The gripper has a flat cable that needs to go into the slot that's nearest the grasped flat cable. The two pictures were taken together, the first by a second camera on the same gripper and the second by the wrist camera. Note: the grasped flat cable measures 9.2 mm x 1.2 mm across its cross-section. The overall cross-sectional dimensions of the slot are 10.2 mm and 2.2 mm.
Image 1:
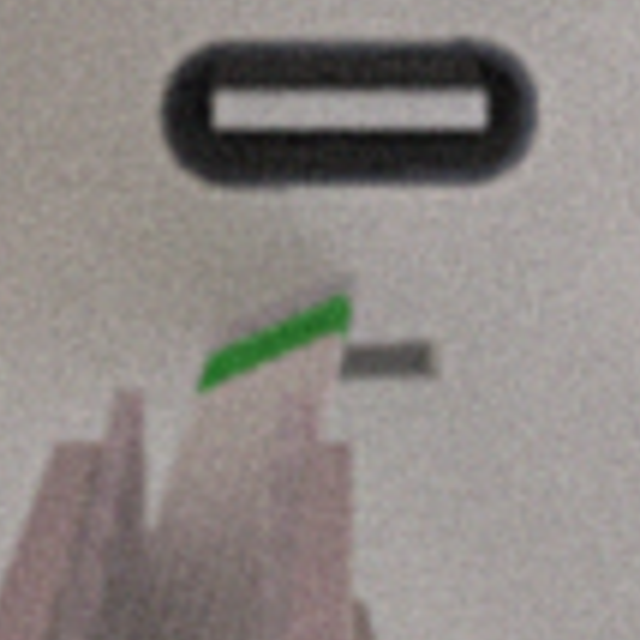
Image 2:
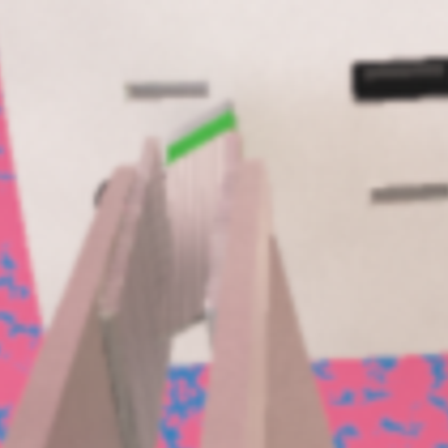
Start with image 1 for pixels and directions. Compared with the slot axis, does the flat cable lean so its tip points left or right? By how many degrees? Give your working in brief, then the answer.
Tip at x=286, y=308
30 mm back along its center line: x=228, y=513
If it were straight, that would be at x=293, y=493
The difference has a component of 66.3 px left
At about 19.55 px/mm, that's 66.3 / 19.55 = 3.4 mm
Its back end leans asin(3.4 / 30) = 7° that way, so its tip points right
=> Right, 7 deg
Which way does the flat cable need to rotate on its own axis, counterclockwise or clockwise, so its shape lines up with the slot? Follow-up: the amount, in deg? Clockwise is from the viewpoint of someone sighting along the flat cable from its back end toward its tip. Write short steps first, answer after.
Across its tip, its midline runs from x=220, y=338 to x=354, y=277
Matched to the slot, that would run from x=211, y=306 to x=362, y=310
So it's rolled about 27° counterclockwise
=> Clockwise, 27 deg
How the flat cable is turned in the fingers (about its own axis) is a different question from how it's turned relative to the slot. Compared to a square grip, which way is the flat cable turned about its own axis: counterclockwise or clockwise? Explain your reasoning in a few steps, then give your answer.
Across its tip, its midline runs from x=220, y=338 to x=354, y=277
Square in the fingers, that would run from x=211, y=306 to x=362, y=310
So it's rolled about 27° counterclockwise
=> Counterclockwise
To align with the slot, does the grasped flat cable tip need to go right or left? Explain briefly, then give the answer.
Tip at x=286, y=308, slot at x=350, y=361
Gap along the axis ≈ 0.7 mm
Pushed straight in, it lands at x=286, y=304
Its miss has a component of 59.4 px left
Scale that way ≈ 16.36 px/mm
Offset = 59.4 / 16.36 = 3.6 mm
=> Right
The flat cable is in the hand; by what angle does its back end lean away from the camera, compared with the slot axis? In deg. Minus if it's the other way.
+2
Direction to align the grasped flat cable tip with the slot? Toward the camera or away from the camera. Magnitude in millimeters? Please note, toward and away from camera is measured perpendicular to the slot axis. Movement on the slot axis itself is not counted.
Away, 3.9 mm
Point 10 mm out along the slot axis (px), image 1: x=355, y=418
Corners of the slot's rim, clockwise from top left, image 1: x=266, y=345, x=433, y=343, x=433, y=377, x=266, y=379
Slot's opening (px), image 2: x=168, y=91
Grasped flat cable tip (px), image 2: x=201, y=120
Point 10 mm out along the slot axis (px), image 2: x=156, y=123
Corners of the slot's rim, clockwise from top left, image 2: x=126, y=85, x=208, y=81, x=210, y=98, x=128, y=101
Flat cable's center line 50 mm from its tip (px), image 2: x=199, y=312
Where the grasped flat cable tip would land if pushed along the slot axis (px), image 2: x=202, y=117
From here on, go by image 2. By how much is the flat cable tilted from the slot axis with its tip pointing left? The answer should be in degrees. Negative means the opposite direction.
+5
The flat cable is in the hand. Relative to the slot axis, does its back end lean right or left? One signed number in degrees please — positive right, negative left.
+5
